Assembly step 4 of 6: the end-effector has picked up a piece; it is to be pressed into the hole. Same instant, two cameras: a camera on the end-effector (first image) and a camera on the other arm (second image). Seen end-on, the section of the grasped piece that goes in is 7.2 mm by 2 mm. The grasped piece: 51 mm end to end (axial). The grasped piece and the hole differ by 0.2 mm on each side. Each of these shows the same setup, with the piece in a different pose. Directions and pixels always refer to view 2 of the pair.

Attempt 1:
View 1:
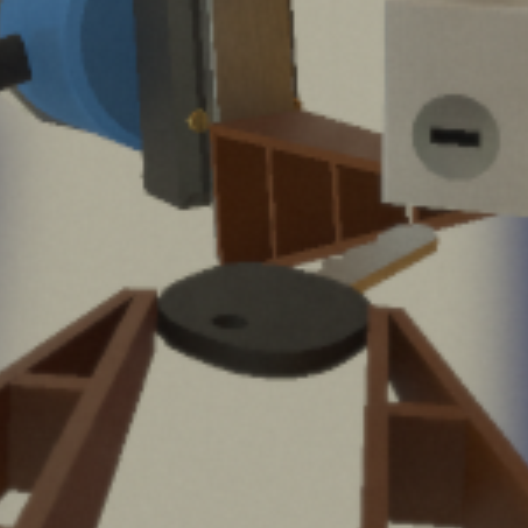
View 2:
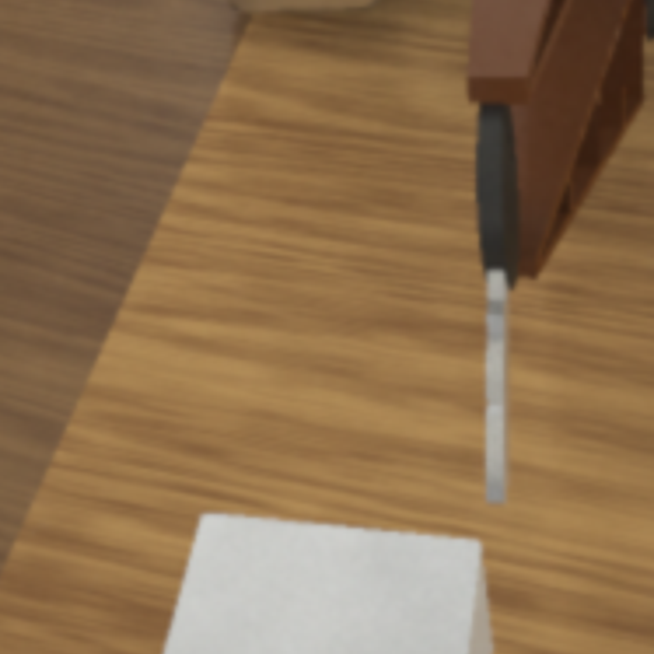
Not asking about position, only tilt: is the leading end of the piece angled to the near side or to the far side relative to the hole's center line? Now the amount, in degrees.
Far side, 17°
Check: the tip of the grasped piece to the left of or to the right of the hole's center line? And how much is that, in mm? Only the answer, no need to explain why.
Right, 11.3 mm
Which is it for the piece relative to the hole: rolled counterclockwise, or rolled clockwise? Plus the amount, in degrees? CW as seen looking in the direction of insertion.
Clockwise, 3°
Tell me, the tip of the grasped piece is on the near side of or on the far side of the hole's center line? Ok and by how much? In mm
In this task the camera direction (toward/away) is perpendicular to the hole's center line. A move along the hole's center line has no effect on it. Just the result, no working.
Near side, 4.5 mm
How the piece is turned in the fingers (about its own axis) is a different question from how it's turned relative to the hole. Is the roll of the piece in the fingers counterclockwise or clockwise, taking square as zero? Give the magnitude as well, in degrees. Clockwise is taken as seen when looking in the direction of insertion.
Clockwise, 2°
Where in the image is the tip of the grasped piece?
(496, 504)

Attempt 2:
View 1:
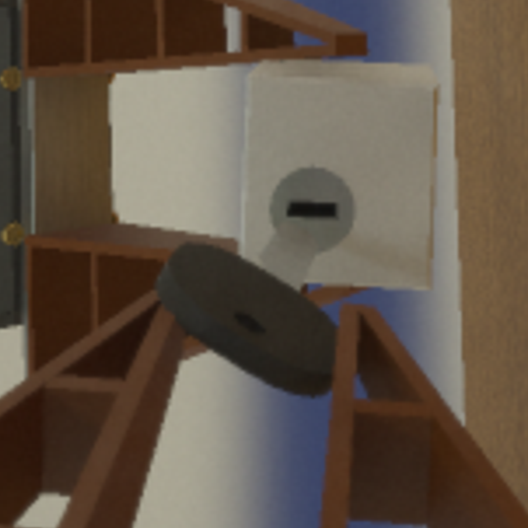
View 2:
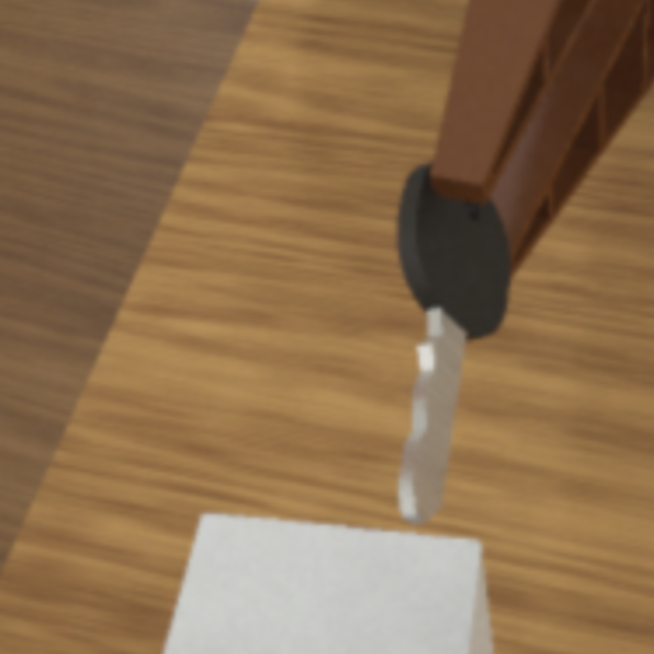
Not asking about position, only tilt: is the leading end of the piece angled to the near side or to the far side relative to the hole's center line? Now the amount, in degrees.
Far side, 3°
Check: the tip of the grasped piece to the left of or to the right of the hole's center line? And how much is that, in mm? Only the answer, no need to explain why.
Right, 1.9 mm
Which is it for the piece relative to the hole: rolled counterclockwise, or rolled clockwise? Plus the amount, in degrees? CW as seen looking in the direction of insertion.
Clockwise, 28°
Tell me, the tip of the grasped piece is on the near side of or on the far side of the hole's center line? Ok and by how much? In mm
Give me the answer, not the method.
Near side, 2.1 mm
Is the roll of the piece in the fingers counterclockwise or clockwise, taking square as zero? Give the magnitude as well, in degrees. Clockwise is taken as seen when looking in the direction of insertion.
Clockwise, 27°
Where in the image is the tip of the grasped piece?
(414, 519)
